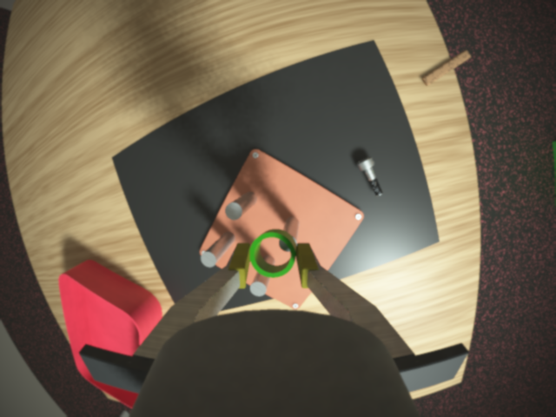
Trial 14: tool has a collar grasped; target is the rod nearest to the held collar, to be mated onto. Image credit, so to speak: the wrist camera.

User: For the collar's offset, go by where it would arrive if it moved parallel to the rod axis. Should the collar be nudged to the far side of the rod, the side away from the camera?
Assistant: No
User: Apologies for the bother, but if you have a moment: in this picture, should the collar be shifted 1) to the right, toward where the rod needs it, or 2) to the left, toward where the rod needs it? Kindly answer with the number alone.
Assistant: 1
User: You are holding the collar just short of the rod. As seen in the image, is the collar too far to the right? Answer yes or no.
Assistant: No
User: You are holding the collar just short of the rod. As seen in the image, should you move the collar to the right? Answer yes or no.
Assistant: Yes
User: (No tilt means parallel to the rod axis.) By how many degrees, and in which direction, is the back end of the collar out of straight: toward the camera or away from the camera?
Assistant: 9°, toward the camera
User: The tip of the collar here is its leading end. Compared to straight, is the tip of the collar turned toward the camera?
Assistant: No
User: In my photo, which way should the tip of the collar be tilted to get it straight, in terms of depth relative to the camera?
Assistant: Toward the camera
